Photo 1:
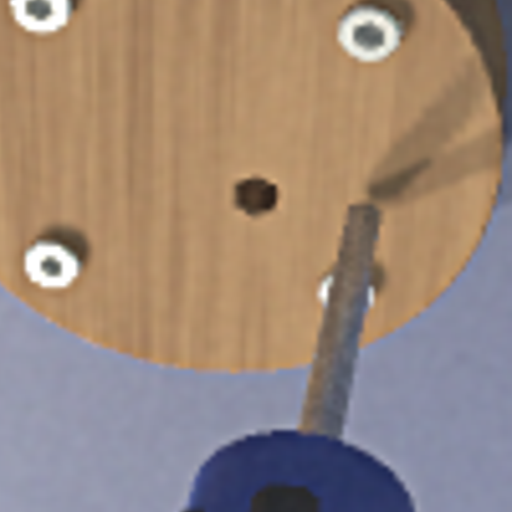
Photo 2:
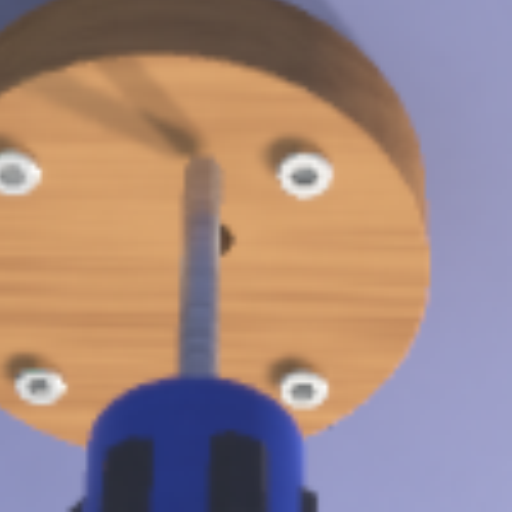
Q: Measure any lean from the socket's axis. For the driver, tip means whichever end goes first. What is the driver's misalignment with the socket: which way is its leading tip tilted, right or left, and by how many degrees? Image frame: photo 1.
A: Right, 2 degrees

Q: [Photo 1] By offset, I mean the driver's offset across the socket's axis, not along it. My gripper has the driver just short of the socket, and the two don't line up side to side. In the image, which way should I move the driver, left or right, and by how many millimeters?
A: Left, 11 mm

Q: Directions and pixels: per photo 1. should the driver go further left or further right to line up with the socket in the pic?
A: further left

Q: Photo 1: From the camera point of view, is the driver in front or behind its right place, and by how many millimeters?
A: In front, 1 mm

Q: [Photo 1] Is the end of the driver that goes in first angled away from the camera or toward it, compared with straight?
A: toward

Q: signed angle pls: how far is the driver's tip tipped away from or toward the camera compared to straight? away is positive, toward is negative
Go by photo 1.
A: -3°

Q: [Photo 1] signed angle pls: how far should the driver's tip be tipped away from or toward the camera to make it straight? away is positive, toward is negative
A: +3°
